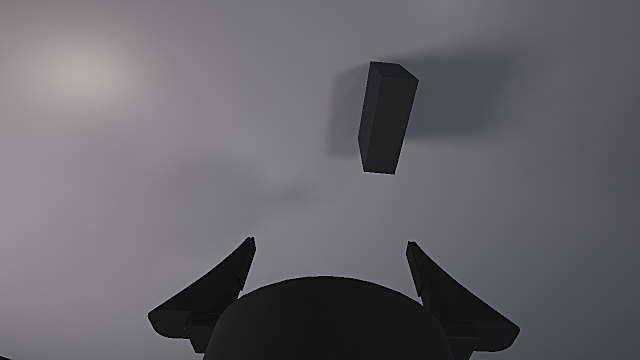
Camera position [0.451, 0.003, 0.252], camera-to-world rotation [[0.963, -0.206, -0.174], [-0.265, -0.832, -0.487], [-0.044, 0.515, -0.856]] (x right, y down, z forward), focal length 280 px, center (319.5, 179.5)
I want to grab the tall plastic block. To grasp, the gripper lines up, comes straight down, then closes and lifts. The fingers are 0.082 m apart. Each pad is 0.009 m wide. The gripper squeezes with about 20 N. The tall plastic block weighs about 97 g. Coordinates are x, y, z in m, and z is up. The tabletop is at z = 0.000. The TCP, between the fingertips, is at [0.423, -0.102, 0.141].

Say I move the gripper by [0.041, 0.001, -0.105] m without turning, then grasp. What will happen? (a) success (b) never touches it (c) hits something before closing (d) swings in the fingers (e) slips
a
